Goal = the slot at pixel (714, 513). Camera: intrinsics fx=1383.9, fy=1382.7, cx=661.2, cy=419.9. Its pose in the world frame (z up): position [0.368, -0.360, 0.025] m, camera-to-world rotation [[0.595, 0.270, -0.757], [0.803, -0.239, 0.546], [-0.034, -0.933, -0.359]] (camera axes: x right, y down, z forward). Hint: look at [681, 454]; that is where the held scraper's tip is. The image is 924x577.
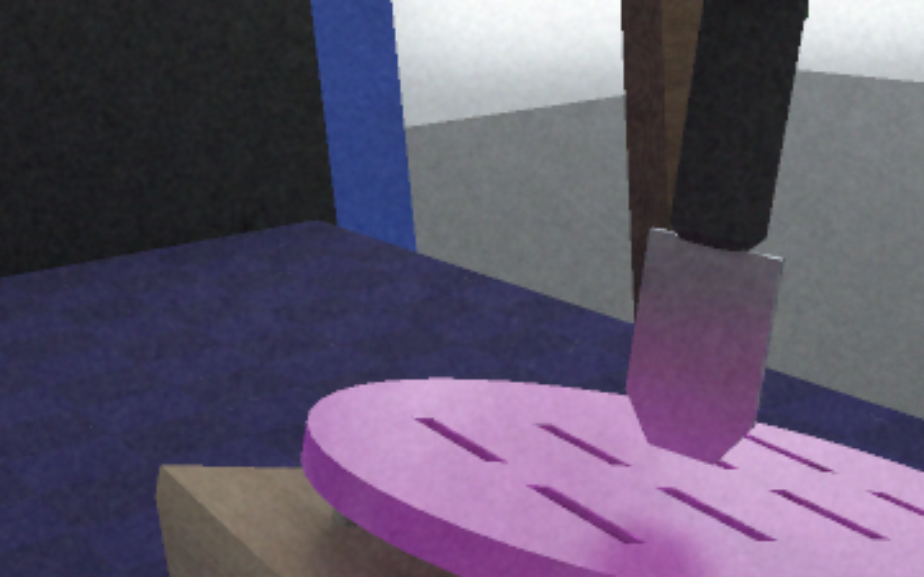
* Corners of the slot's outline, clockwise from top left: [657, 488], [674, 488], [776, 540], [758, 541]
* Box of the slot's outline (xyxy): [657, 488, 776, 541]
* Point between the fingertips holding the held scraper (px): [752, 6]
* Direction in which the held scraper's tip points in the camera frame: [-0.15, 0.95, 0.28]
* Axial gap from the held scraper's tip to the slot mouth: 7 mm
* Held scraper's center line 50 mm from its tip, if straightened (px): [746, 150]
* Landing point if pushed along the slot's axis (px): [672, 492]
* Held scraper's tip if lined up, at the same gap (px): [723, 473]

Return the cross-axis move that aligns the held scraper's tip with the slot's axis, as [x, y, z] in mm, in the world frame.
[10.8, 0.1, -0.1]

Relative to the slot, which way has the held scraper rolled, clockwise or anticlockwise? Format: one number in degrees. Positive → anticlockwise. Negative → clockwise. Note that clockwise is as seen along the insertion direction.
+22.9

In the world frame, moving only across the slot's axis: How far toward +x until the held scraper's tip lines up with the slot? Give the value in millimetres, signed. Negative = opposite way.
+11

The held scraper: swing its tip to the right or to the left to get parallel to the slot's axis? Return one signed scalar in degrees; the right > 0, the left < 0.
-2.6

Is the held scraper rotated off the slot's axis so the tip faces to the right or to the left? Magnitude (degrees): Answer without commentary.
Right, 2.6 deg

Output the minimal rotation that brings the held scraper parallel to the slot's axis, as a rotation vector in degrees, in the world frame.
[-6, -2, 1]

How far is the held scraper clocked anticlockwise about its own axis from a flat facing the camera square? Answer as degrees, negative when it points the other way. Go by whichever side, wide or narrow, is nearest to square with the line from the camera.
-27.3

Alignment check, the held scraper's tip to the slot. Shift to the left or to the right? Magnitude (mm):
Right, 7 mm

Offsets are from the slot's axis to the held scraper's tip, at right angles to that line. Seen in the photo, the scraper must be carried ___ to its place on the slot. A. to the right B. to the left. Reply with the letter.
A

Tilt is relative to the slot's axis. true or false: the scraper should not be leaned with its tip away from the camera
true

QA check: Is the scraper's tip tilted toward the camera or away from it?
The tip is tilted 5.8° away from the camera.

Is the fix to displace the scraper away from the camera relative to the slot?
No

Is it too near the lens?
No
